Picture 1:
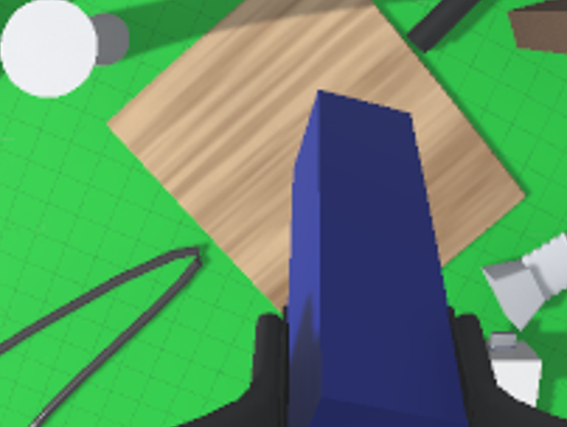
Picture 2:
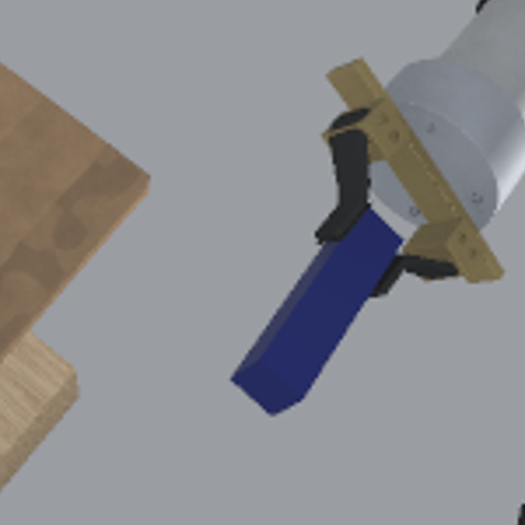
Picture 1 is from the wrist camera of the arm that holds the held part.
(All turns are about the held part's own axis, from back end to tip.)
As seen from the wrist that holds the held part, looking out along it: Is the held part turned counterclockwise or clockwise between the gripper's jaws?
clockwise
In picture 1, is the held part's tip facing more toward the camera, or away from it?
away
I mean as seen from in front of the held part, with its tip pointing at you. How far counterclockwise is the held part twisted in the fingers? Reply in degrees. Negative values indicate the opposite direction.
+15
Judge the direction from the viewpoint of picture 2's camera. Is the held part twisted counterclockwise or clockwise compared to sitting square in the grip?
counterclockwise
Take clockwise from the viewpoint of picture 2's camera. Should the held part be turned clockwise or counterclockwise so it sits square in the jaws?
clockwise
